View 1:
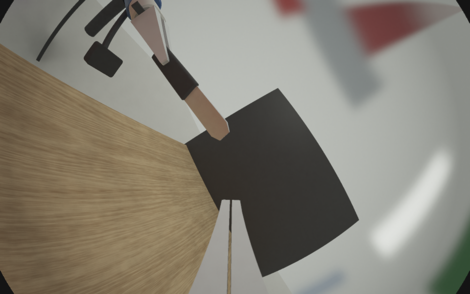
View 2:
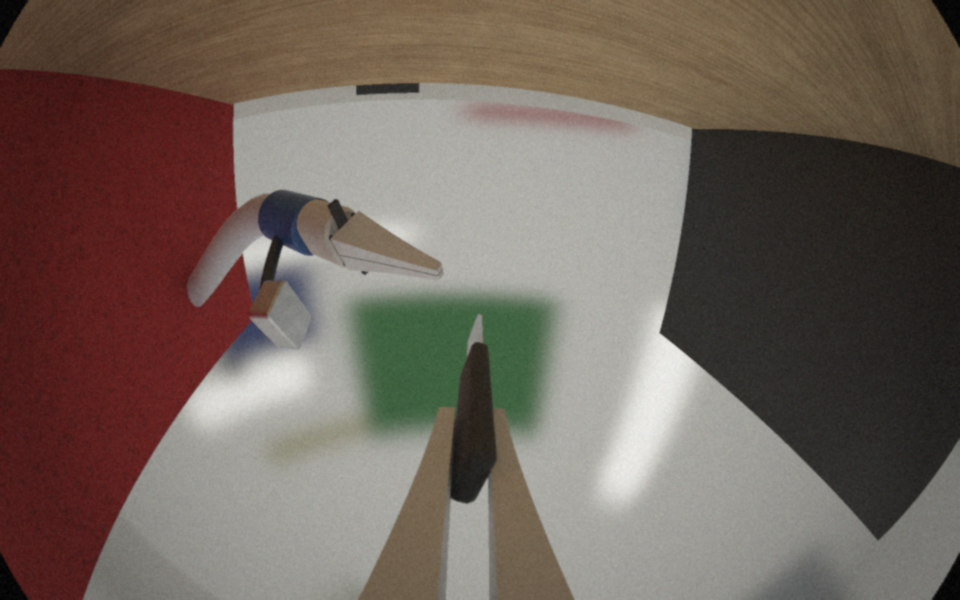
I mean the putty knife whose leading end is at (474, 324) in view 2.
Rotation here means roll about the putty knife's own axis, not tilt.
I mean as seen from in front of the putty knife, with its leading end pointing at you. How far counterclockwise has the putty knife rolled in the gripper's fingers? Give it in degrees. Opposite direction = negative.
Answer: +17.5
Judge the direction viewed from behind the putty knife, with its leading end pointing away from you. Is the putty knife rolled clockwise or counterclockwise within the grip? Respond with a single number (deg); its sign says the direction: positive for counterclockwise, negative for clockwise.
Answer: -17.5
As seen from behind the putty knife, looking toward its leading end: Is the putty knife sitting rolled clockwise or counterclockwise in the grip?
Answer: Clockwise
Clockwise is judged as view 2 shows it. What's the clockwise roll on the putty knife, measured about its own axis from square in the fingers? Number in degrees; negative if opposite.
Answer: +17.5
